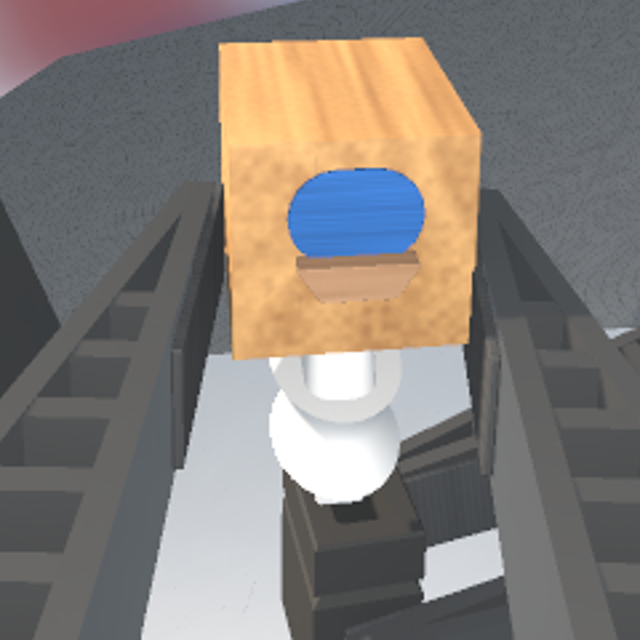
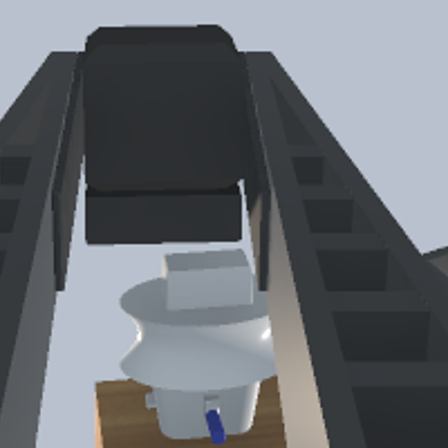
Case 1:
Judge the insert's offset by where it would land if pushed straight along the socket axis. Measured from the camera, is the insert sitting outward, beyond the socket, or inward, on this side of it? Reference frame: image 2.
Outward

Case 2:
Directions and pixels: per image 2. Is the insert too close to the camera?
No.

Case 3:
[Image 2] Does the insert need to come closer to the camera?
Yes.

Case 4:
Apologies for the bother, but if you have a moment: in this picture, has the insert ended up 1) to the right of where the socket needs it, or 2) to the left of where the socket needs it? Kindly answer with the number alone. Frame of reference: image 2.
1
